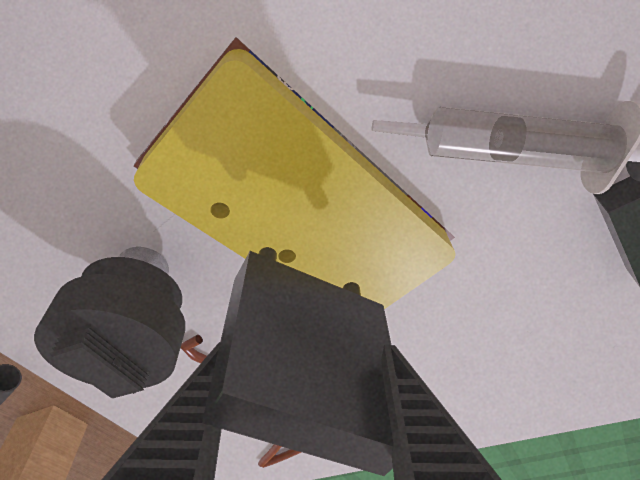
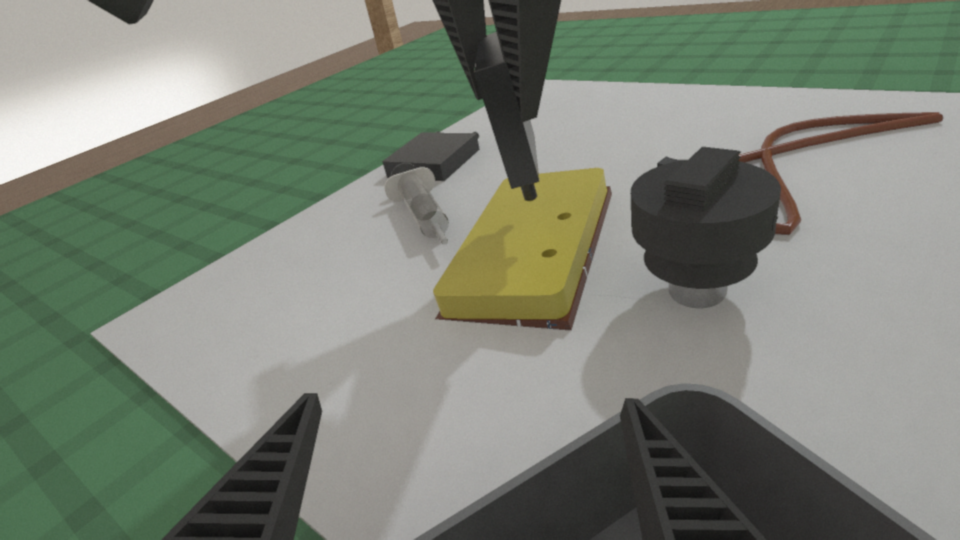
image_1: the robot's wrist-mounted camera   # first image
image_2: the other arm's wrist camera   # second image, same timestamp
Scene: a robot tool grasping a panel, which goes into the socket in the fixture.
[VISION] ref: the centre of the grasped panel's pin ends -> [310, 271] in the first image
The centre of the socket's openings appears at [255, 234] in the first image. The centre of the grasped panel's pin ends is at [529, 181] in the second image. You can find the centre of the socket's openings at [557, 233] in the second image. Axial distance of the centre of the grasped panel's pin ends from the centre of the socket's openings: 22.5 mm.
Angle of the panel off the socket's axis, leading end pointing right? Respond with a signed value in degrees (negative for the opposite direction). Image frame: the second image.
3
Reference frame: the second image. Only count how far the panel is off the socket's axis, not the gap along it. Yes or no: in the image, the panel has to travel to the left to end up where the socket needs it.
No
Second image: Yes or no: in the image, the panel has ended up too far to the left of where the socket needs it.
Yes
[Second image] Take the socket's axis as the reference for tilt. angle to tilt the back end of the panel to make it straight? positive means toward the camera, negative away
-4°
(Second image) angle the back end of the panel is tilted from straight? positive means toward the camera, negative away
+4°
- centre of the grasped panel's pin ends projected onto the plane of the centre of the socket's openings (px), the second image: [538, 218]
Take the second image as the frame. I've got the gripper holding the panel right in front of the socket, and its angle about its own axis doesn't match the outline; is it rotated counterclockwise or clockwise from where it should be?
It's rotated 16° counterclockwise from where it should be.
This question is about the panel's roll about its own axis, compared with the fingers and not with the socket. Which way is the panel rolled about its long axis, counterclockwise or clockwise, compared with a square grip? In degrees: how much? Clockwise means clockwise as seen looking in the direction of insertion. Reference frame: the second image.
clockwise, 26°
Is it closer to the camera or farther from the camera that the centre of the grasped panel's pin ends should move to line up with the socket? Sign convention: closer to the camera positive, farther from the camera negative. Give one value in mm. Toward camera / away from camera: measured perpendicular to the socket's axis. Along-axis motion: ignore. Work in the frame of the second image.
21.0
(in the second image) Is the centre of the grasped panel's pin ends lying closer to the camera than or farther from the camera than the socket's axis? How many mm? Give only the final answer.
farther, 21.0 mm
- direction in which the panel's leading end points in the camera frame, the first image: [-0.01, -0.55, 0.83]
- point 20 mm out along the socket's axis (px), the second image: [549, 199]
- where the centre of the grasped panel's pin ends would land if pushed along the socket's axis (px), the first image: [308, 235]
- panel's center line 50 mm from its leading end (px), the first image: [310, 376]
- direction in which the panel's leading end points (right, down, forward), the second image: [0.30, 0.77, 0.57]
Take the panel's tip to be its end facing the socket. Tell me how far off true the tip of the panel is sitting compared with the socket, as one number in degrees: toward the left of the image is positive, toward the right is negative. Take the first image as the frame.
-3°
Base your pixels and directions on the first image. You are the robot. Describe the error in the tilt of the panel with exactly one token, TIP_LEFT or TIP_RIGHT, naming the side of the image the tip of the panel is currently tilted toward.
TIP_RIGHT
